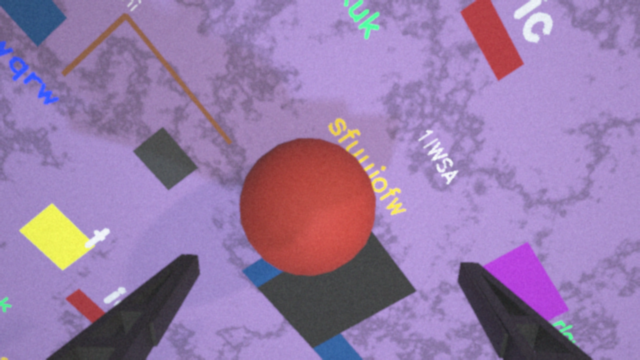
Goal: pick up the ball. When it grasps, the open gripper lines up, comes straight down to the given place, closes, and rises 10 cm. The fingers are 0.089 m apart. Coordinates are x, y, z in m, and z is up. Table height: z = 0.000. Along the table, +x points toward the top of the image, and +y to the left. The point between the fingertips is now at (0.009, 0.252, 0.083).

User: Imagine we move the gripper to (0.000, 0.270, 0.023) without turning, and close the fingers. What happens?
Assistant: It's held firmly, and lifts cleanly.
